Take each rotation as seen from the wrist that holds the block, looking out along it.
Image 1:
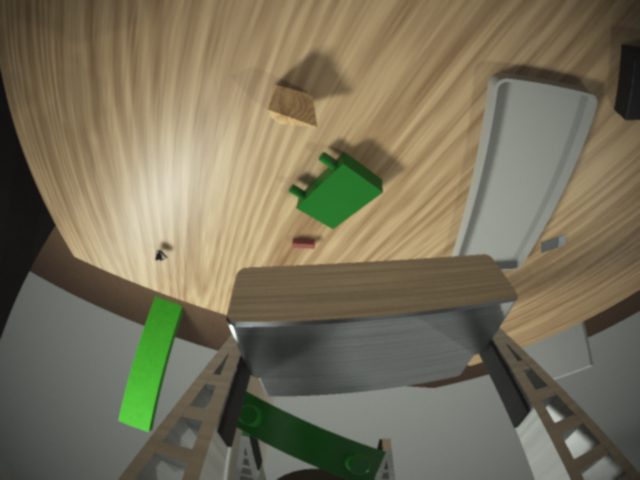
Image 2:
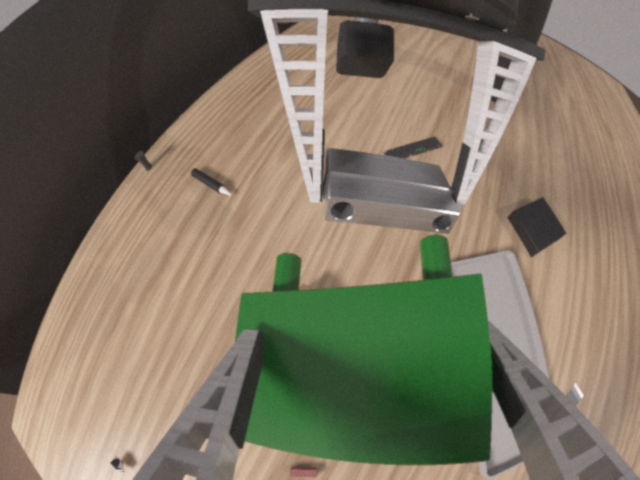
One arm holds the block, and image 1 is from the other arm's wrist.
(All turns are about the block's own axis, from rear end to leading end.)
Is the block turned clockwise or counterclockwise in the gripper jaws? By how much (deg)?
Counterclockwise, 19 deg
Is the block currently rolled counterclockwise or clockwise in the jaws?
Counterclockwise
